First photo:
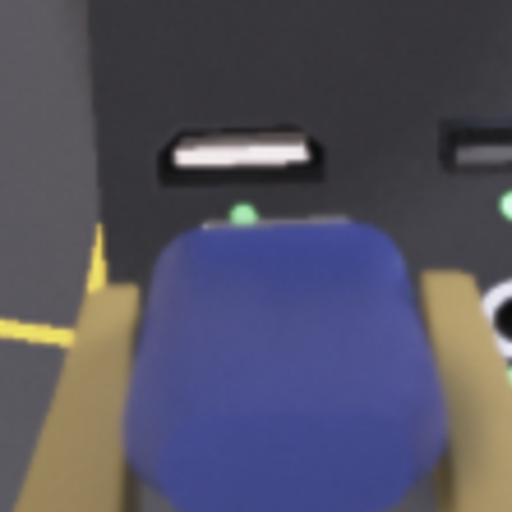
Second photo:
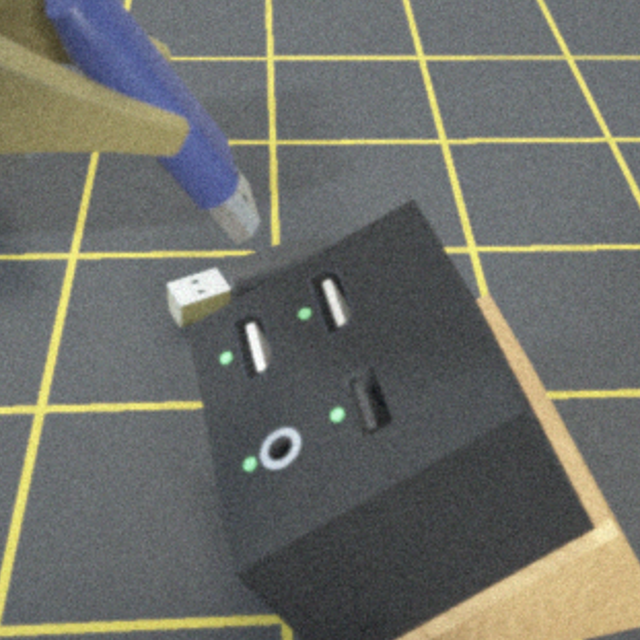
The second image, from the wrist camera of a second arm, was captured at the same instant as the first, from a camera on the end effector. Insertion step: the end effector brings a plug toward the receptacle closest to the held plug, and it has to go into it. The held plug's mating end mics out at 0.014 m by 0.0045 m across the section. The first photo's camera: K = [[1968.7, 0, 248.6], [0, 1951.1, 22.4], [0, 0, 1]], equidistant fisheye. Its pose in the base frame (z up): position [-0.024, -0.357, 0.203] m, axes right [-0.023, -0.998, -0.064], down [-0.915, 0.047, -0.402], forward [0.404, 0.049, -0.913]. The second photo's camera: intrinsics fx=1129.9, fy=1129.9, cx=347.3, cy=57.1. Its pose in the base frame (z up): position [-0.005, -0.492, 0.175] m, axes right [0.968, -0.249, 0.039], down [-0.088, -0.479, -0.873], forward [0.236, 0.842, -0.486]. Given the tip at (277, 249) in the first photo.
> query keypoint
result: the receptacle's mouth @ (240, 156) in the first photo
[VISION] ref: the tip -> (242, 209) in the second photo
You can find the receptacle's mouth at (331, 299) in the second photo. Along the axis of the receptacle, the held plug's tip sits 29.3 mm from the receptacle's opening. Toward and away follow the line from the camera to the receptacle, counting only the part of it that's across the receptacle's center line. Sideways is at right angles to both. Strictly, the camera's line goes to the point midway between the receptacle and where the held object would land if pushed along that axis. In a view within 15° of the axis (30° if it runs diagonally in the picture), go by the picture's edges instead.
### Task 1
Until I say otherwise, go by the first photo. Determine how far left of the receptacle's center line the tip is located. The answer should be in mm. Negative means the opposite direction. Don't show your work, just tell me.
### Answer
-4
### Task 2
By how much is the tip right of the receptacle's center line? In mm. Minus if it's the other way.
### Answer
+4
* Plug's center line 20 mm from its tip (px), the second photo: (174, 125)
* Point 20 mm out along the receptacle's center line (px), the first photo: (227, 197)
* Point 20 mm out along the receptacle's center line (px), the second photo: (278, 224)
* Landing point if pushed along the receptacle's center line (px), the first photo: (288, 181)
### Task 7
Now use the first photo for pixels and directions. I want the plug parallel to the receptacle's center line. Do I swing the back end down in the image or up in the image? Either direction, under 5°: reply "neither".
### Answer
neither
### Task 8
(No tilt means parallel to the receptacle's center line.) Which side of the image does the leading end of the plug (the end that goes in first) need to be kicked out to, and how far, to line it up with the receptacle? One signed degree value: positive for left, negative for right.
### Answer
-2°
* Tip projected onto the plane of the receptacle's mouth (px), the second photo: (325, 321)
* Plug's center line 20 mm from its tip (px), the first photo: (280, 321)
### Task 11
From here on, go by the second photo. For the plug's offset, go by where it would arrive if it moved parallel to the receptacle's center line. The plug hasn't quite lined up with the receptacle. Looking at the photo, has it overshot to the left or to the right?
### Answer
It has overshot to the left.
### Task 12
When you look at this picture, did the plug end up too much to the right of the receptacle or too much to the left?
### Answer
left
